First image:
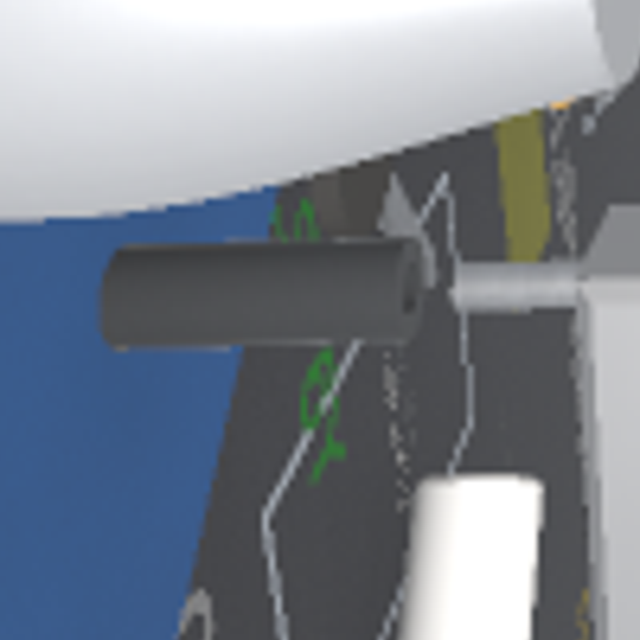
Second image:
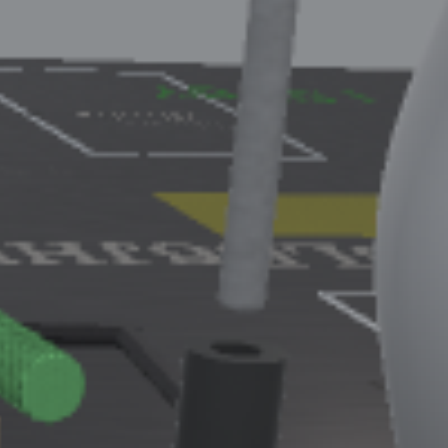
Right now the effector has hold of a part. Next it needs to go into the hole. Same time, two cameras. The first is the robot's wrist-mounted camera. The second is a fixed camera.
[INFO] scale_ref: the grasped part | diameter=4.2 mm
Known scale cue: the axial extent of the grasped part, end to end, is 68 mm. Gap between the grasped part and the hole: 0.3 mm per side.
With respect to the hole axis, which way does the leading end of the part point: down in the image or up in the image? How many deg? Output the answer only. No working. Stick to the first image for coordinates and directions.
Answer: 0 degrees
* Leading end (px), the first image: (454,287)
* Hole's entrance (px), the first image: (410,288)
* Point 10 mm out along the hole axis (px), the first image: (521,285)
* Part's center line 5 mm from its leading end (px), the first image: (509,285)
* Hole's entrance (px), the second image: (236,349)
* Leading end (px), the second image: (240,306)
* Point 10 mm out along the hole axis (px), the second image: (248,240)
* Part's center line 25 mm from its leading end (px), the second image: (270,30)
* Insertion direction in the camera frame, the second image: [-0.08, 0.98, 0.19]
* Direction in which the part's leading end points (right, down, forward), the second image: [-0.08, 0.98, 0.19]
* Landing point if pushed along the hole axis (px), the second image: (236,349)
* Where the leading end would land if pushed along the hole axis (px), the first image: (410,288)
